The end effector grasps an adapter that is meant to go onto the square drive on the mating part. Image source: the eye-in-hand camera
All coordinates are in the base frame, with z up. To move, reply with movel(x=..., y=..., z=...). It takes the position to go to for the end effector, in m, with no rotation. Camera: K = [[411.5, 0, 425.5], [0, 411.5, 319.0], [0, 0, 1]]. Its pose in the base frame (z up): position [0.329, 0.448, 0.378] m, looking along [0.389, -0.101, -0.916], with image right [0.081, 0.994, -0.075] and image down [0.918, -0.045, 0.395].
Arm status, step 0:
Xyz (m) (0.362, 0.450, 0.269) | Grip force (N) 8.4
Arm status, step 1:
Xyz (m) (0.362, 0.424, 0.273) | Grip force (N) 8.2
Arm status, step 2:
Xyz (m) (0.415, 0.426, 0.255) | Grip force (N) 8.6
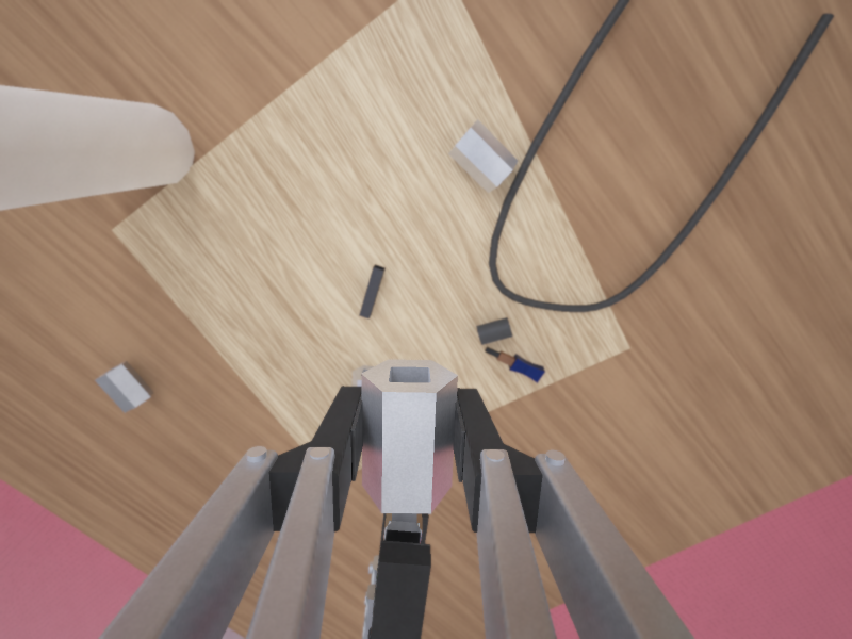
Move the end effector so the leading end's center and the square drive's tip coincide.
movel(x=0.423, y=0.425, z=0.259)
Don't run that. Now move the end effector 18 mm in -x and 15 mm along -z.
movel(x=0.397, y=0.426, z=0.240)
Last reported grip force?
8.6 N
